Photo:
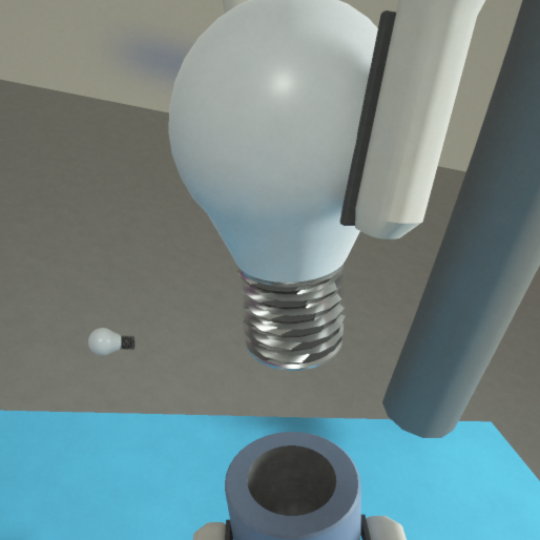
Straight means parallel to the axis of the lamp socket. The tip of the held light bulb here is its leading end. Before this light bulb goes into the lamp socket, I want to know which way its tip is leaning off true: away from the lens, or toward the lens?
Away from the lens
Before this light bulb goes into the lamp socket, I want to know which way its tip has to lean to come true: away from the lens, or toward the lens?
Toward the lens
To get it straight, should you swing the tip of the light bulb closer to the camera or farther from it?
closer
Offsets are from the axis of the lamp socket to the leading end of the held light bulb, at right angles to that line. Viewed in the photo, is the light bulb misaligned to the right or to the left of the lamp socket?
Right
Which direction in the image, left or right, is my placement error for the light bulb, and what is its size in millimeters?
Right, 2.0 mm
